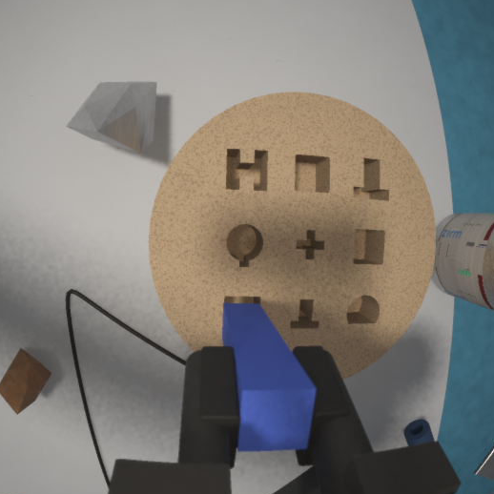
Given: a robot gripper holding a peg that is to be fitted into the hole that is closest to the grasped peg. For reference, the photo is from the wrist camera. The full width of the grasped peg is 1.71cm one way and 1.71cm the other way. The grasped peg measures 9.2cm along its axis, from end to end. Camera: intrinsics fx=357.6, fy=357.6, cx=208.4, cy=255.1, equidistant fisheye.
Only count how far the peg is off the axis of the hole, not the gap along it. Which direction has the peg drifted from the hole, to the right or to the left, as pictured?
It has drifted to the left.
